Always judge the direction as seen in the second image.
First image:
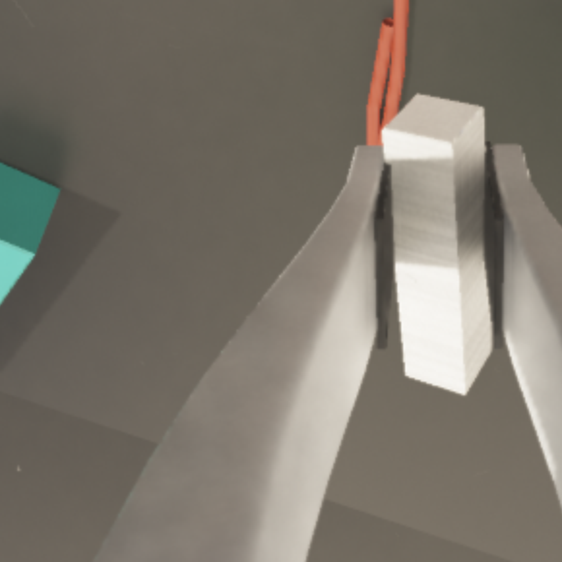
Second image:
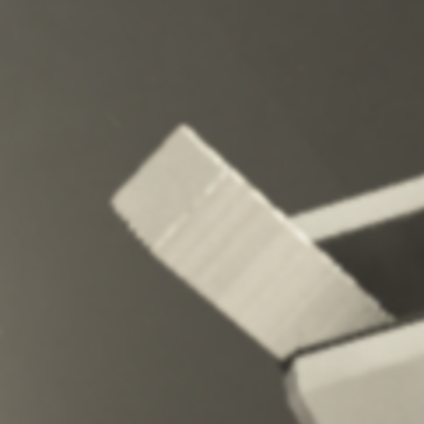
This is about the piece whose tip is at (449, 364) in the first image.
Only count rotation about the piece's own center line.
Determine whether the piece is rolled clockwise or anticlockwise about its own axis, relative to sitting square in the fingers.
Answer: anticlockwise

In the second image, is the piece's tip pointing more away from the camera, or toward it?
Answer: toward

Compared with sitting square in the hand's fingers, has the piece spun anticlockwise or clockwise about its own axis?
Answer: anticlockwise
